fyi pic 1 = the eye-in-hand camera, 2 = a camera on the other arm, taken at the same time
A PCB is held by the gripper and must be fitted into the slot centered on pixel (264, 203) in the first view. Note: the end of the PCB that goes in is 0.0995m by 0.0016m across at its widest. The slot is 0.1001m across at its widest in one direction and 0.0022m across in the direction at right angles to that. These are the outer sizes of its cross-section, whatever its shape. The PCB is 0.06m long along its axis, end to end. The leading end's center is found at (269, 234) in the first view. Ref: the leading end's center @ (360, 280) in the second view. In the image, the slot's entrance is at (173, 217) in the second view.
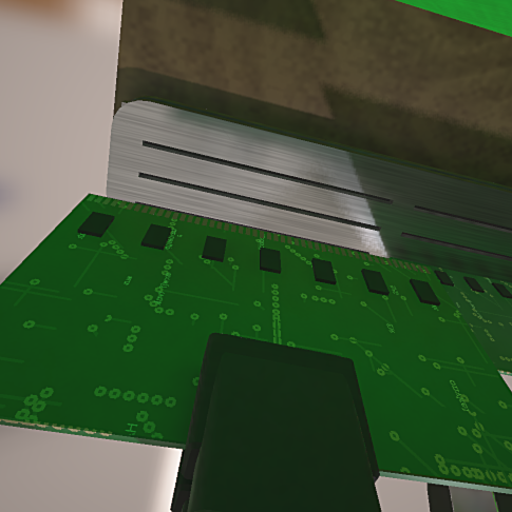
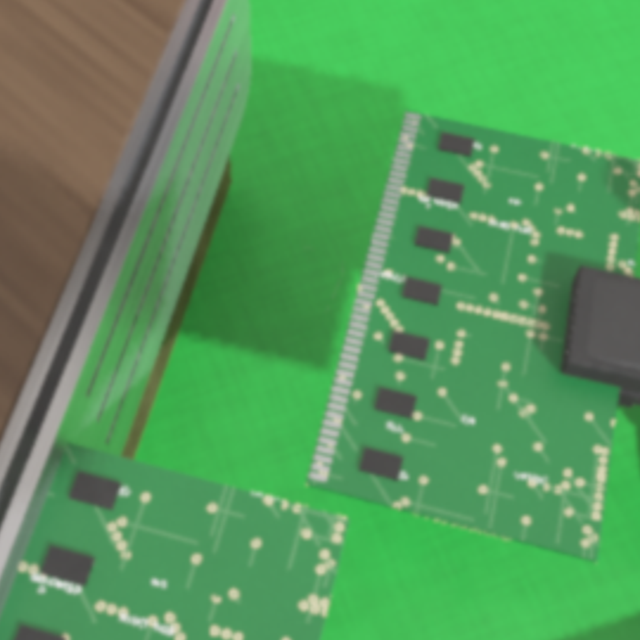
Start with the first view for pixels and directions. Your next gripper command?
Shift the PCB 1 mm left and 12 mm away from the camera. Then slide it straight in.
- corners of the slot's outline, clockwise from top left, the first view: (144, 173), (376, 226), (374, 230), (143, 178)
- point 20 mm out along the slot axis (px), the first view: (264, 228)
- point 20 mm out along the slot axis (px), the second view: (259, 238)
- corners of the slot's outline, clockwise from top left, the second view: (234, 54), (234, 60), (101, 414), (99, 410)
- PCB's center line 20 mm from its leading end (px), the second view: (446, 300)
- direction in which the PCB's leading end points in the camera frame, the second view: [-0.96, -0.23, 0.14]
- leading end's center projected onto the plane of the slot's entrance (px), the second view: (181, 237)
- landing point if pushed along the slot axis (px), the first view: (267, 175)
